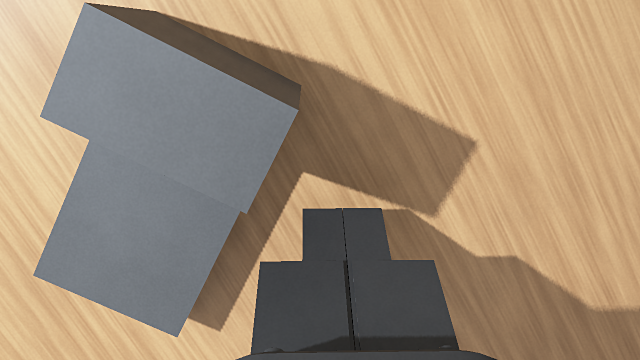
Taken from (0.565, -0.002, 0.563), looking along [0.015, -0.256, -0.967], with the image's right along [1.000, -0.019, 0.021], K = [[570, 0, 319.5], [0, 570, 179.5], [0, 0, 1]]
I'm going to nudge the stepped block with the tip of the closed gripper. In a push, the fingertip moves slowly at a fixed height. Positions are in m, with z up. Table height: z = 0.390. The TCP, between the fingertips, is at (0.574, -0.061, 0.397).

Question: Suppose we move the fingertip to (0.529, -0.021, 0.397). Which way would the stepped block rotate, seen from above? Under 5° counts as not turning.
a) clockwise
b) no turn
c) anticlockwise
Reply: c
